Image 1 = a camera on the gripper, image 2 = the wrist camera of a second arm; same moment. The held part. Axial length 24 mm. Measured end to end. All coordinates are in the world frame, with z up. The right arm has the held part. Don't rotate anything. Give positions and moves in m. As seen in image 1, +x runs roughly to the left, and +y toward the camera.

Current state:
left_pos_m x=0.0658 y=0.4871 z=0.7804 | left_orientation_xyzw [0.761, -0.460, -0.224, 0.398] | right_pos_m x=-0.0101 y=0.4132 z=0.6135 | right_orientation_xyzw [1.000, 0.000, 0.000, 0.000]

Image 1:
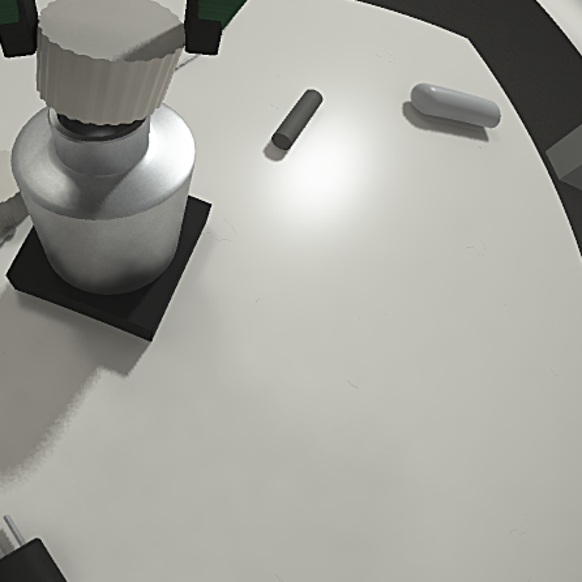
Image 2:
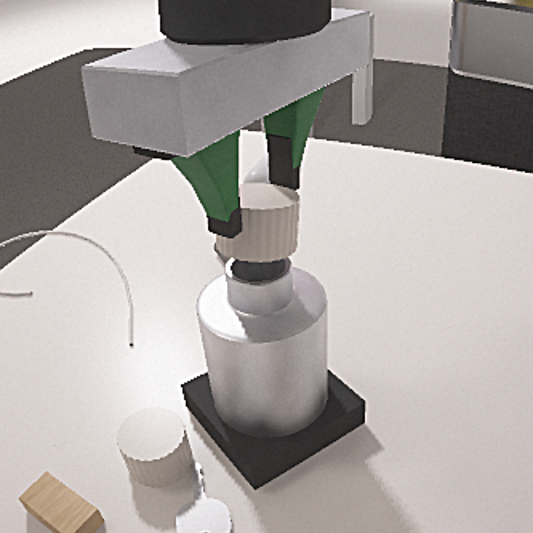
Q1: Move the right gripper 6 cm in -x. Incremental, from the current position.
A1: x=-0.0600 y=0.0000 z=0.0000
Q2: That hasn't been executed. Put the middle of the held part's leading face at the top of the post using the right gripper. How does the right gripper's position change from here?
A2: x=0.0013 y=0.0009 z=-0.0104
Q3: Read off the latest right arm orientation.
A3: [1.000, 0.000, 0.000, 0.000]
